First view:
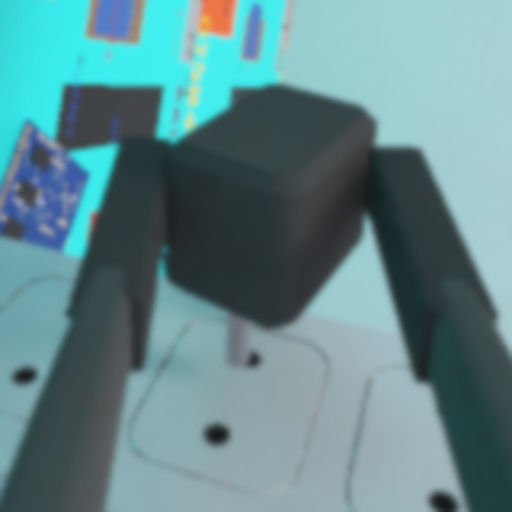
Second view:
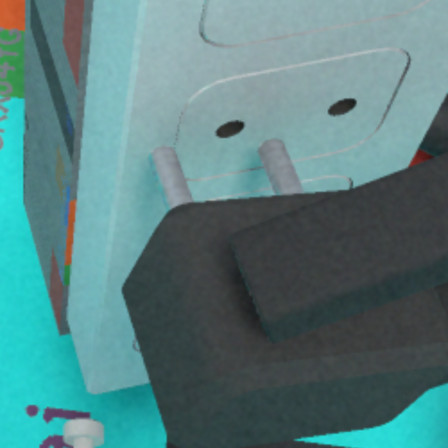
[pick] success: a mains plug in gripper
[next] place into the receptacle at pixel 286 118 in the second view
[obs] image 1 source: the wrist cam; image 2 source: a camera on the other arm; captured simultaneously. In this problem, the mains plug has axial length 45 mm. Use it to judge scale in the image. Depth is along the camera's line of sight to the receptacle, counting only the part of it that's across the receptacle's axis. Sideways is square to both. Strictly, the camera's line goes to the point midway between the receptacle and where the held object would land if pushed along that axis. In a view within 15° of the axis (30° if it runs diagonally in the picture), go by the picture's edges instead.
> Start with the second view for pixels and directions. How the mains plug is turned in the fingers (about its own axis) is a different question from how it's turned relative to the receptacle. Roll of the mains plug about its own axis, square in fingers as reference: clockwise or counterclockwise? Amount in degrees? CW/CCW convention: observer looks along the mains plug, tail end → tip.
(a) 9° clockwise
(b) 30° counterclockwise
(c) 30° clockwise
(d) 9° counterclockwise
c

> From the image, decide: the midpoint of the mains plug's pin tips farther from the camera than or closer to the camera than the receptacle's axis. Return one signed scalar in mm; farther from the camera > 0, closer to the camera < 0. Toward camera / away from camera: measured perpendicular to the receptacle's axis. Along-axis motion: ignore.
-5.8

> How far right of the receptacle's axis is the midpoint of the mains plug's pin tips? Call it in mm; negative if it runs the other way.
-12.0

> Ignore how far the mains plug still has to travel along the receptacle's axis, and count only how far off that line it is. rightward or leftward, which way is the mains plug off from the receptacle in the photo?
leftward

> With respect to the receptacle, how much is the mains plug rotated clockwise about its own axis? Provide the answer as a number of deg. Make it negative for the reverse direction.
13

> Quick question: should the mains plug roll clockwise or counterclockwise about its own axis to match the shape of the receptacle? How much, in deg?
13° counterclockwise

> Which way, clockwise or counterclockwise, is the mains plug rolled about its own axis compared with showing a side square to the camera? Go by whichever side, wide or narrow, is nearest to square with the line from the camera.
Clockwise
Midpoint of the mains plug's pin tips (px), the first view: (261, 332)
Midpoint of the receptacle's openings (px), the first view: (233, 394)
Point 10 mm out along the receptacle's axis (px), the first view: (236, 348)
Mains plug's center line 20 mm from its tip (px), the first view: (269, 243)
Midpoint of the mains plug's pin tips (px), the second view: (215, 148)
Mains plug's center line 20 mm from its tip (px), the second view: (258, 256)
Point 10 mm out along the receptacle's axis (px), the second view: (308, 169)
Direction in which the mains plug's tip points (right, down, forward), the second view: [-0.21, -0.82, 0.53]
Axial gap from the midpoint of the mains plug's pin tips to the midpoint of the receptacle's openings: 3.7 mm
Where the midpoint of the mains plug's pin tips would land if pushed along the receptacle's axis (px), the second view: (208, 129)
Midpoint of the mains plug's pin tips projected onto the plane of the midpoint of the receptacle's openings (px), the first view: (260, 347)
